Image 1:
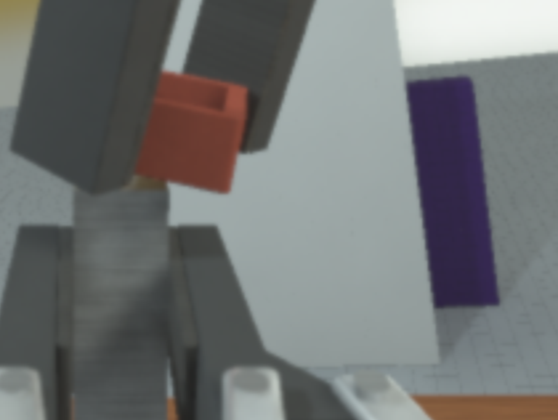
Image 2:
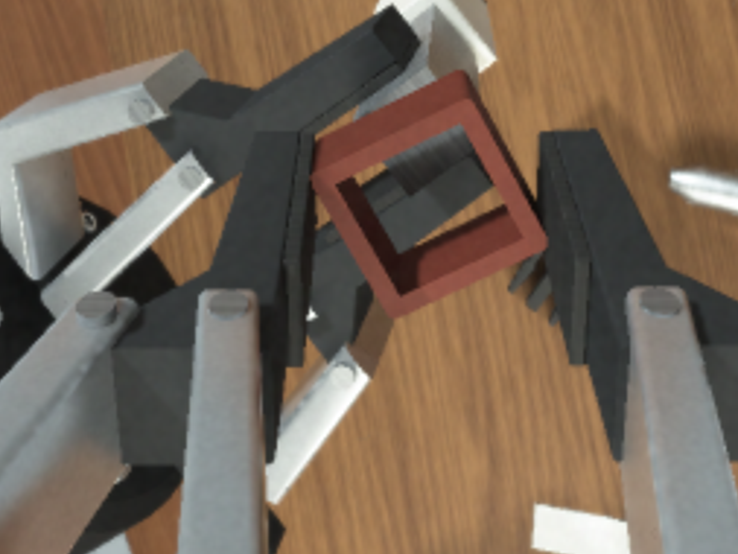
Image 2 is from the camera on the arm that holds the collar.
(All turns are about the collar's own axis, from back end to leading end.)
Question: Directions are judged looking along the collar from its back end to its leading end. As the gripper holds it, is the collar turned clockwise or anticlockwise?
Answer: anticlockwise
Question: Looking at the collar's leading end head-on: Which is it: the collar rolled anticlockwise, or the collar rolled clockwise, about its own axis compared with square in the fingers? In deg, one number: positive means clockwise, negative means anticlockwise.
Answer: 27
